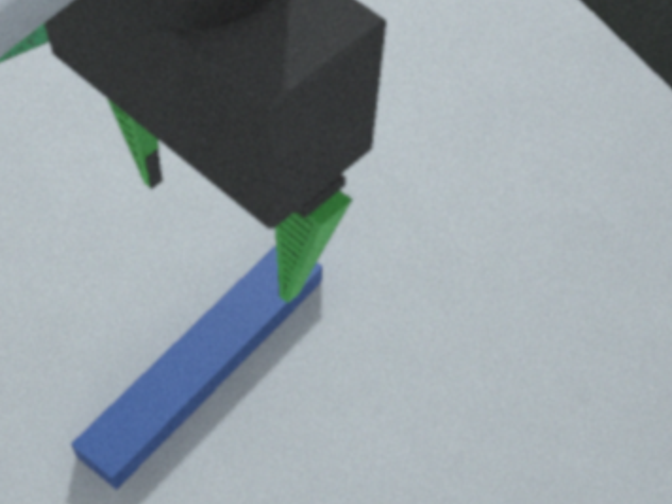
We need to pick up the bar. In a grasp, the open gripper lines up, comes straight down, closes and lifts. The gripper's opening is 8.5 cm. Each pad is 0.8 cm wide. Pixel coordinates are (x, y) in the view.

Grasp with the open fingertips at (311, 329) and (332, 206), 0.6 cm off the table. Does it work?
No.
